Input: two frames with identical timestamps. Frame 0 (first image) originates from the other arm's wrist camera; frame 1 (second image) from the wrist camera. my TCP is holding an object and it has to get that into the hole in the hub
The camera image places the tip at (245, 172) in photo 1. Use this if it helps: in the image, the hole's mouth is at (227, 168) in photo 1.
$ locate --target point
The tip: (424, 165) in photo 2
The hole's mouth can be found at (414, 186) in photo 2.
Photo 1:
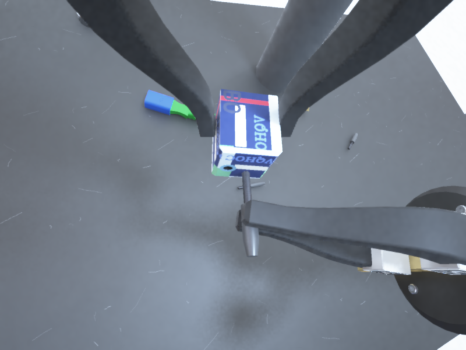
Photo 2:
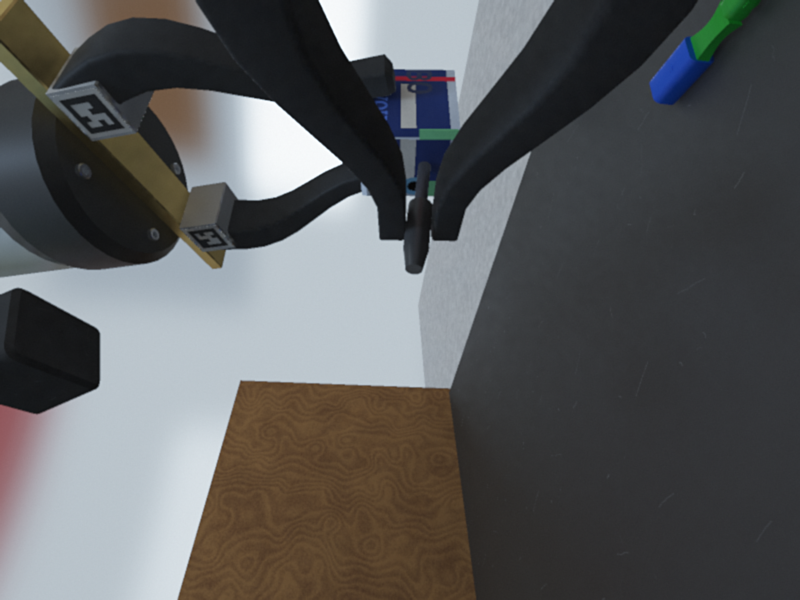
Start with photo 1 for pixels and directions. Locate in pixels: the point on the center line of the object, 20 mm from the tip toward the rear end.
(248, 209)
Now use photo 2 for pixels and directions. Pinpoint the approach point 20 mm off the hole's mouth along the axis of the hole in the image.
(414, 232)
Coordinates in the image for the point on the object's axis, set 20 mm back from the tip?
(419, 211)
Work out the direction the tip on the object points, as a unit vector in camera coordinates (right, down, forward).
[0.10, -0.85, 0.51]
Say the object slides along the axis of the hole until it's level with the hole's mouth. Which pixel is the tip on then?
(424, 164)
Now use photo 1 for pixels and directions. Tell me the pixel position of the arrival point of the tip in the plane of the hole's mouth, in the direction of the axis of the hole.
(245, 171)
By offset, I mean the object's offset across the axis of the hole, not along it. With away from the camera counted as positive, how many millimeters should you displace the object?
-5 mm
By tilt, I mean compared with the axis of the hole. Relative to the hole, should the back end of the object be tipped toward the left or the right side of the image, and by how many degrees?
Toward the left side, 3 degrees
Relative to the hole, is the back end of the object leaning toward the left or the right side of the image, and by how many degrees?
Toward the right side, 3 degrees
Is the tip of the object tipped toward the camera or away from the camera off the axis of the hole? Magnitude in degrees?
away, 5 degrees
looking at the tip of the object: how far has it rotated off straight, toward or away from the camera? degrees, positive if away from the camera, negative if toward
+5°
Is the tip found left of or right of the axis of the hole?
right
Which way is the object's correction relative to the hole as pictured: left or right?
Left
